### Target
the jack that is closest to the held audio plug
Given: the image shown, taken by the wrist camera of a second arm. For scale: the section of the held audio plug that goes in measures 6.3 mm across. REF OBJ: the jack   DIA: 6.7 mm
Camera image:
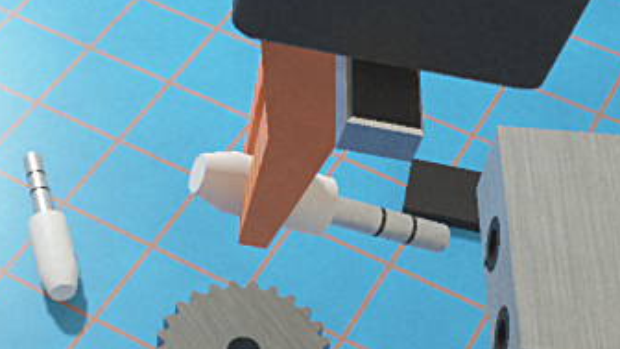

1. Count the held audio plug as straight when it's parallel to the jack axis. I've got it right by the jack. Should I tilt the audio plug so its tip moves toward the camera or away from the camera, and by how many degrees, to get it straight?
Tip toward the camera, 19.8°

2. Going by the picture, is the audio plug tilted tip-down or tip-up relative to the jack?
tip-down

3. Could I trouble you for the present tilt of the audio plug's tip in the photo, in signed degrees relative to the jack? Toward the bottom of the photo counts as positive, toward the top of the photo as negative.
+9.2°
